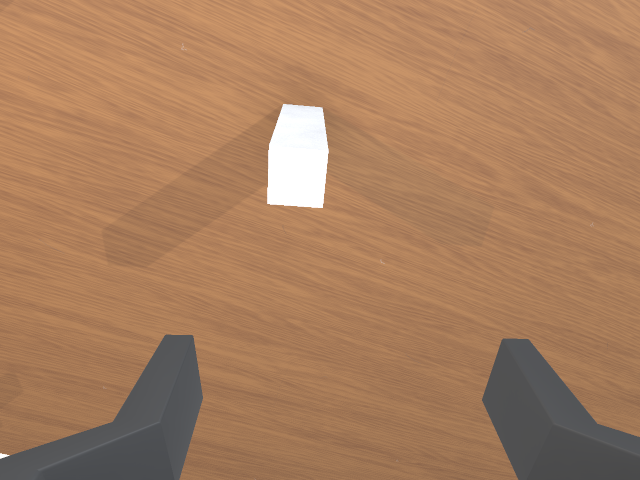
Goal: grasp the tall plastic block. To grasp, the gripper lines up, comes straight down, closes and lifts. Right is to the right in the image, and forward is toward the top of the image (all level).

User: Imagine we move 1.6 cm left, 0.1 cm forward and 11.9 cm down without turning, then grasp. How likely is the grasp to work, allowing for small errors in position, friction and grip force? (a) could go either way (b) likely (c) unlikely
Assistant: a
